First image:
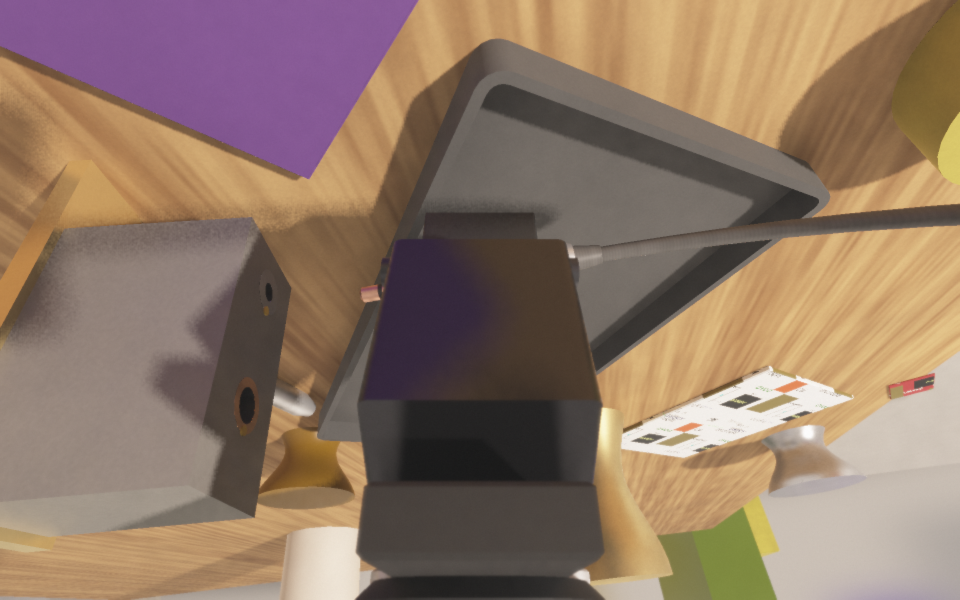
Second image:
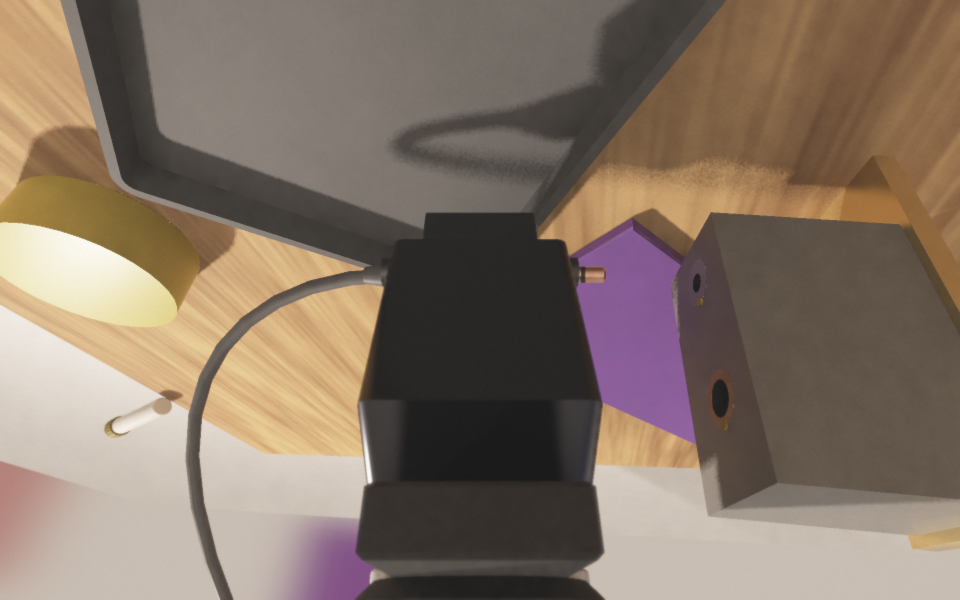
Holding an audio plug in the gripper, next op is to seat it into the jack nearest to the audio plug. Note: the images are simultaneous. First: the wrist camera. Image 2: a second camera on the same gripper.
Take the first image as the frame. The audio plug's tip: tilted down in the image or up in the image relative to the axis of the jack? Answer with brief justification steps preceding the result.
Tip at (361, 295)
10 mm back along its center line: (405, 287)
If it were straight, that would be at (406, 292)
The difference has a component of 4.4 px up in the image
At about 4.48 px/mm, that's 4.4 / 4.48 = 1.0 mm
Its rear end leans asin(1.0 / 10) = 6° that way, so its tip points down in the image
Answer: down

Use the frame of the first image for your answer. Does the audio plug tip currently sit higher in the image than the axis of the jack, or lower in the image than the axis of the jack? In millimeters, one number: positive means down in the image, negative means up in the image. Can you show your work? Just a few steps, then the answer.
Tip at (361, 295), jack at (268, 292)
Gap along the axis ≈ 19.8 mm
Pushed straight in, it lands at (271, 301)
Its miss has a component of 9.4 px down in the image
Scale that way ≈ 4.54 px/mm
Offset = 9.4 / 4.54 = 2.1 mm
Answer: 2.1

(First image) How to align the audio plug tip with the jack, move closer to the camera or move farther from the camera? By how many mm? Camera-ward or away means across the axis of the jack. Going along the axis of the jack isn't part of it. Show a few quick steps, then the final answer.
The first image: tip at (361, 295), jack at (268, 292)
The second image: tip at (605, 274), jack at (696, 283)
Let g be the gap along the axis, d the offset away from the first image's camera, and s the offset downward in the first image
s ≈ 2.1 mm
In the first image it looks 18.9 mm out along the axis: 0.94 g + 0.35 d = 18.9
In the second image it looks -0.4 mm across the axis (down is positive): -0.96 d + 0.28 s = -0.4
Solving: g = 19.7 mm, d = 1.0 mm
Answer: 1.0 mm closer
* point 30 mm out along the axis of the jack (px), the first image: (406, 282)
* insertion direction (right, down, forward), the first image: [-1.00, 0.07, -0.05]
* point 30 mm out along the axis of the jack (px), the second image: (555, 273)
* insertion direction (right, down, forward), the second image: [1.00, 0.07, -0.05]
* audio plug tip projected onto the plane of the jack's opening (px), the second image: (701, 281)

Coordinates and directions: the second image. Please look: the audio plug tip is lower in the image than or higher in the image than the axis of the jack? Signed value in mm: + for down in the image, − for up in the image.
-0.4
